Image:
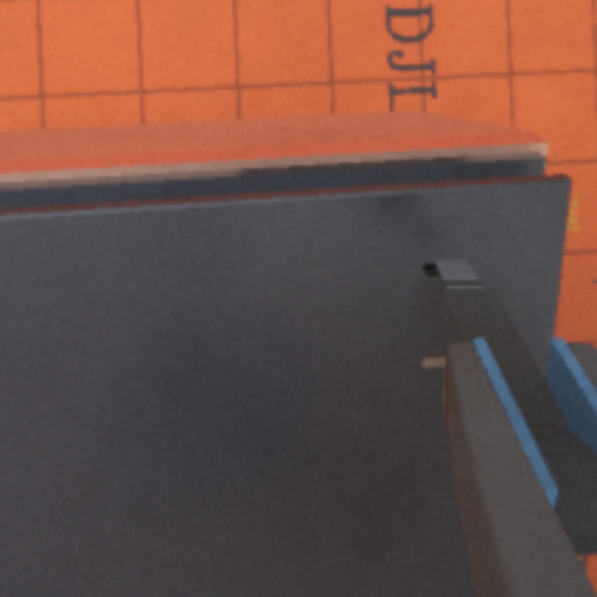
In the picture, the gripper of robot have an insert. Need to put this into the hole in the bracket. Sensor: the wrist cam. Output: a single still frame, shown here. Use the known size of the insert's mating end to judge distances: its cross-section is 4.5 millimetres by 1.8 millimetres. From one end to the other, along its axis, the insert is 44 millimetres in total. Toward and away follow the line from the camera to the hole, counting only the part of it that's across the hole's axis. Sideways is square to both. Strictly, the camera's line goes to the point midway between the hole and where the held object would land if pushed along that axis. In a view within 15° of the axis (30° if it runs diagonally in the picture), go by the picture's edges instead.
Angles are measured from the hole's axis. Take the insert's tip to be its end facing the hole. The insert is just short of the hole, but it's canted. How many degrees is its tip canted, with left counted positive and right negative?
-5°
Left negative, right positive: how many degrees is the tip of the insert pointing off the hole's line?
5°
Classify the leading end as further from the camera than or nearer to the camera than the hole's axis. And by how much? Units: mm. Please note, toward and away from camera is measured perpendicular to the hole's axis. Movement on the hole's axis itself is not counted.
3 mm nearer
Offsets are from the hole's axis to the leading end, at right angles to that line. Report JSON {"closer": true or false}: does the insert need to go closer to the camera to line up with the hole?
{"closer": false}
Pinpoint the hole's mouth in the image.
[439, 270]
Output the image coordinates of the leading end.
[450, 265]
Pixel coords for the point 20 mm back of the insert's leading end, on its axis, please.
[497, 360]
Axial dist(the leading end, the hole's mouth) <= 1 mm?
No
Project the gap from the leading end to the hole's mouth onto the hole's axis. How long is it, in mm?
4 mm
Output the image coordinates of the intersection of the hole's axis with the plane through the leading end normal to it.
[450, 285]
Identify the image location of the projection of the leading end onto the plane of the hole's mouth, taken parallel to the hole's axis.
[440, 250]
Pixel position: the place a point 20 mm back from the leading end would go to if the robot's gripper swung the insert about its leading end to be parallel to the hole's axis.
[517, 359]
